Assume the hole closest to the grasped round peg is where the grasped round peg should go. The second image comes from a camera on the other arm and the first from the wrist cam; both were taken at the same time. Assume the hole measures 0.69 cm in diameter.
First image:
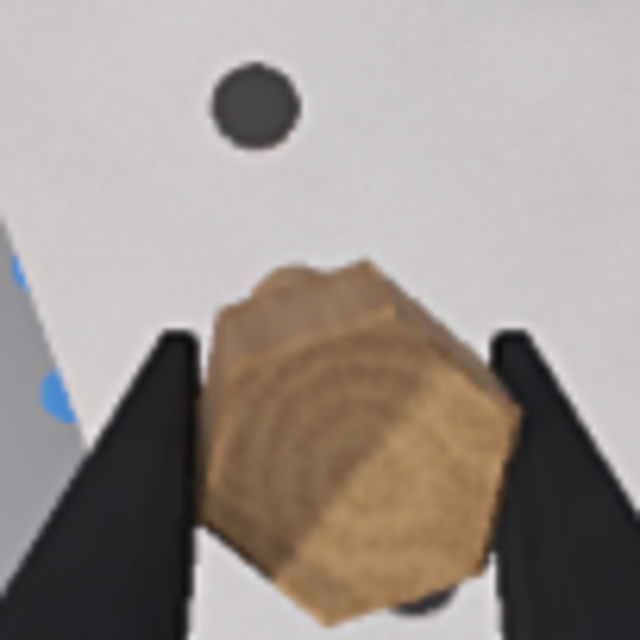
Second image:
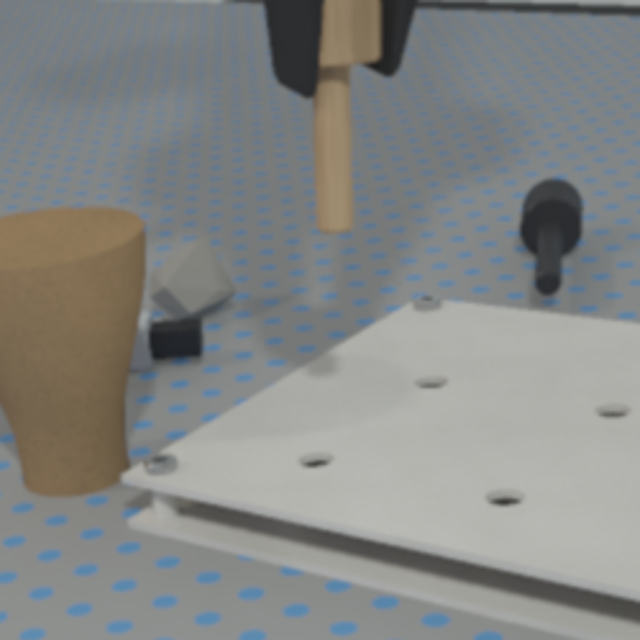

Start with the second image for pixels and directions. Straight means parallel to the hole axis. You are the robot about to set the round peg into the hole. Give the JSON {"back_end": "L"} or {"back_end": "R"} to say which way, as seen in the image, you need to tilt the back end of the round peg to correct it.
{"back_end": "L"}
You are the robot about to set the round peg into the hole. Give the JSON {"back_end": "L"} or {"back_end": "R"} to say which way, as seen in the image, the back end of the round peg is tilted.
{"back_end": "R"}
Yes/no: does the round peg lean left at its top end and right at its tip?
no
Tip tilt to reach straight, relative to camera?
6° away from the camera.
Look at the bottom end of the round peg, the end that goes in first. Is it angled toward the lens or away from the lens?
toward
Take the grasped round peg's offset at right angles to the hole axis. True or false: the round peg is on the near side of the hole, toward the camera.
True
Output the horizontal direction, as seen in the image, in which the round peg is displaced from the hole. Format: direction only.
right
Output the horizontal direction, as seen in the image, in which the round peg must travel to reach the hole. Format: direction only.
left
